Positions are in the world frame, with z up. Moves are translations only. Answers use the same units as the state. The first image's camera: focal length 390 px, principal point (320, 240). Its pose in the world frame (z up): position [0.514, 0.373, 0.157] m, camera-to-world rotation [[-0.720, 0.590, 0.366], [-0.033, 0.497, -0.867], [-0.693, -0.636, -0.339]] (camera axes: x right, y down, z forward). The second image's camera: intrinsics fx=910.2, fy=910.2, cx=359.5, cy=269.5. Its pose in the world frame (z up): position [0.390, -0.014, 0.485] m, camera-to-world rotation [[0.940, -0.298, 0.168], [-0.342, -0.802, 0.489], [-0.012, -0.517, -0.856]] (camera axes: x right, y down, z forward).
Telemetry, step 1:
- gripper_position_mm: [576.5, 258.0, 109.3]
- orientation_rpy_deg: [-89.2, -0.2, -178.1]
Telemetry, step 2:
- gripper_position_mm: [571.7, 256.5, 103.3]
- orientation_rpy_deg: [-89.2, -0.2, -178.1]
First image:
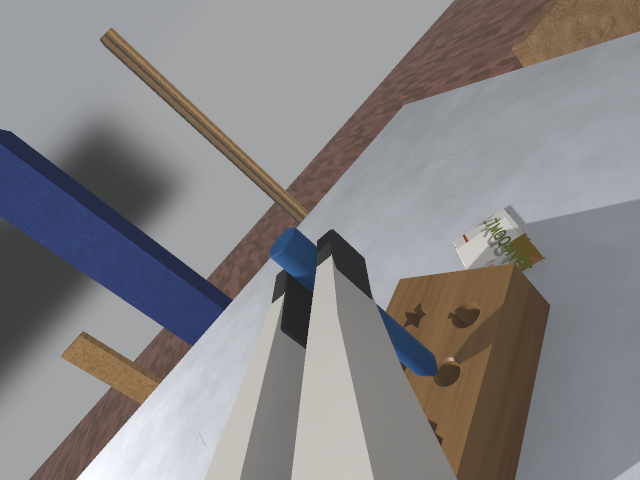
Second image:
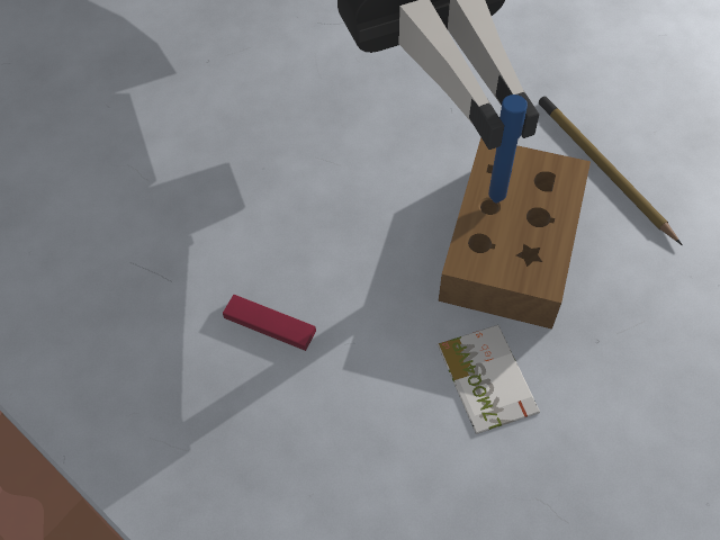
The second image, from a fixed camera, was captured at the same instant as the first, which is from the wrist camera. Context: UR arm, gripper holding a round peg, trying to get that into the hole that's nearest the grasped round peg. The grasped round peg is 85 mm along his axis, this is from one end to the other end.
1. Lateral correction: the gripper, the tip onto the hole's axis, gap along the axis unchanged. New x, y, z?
[567.8, 256.3, 103.3]

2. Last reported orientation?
[-89.2, -0.2, -178.1]

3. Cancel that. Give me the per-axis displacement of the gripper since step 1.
[-4.8, -1.5, -6.0]
